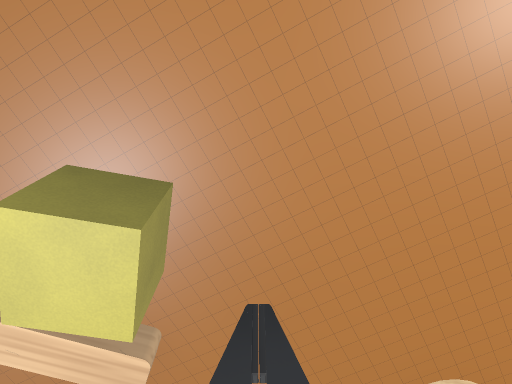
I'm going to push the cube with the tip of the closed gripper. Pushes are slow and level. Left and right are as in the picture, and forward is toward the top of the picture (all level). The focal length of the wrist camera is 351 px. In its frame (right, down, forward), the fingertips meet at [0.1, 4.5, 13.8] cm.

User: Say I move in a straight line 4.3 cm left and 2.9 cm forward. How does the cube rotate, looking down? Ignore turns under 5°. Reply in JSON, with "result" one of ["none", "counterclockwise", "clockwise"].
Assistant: {"result": "none"}
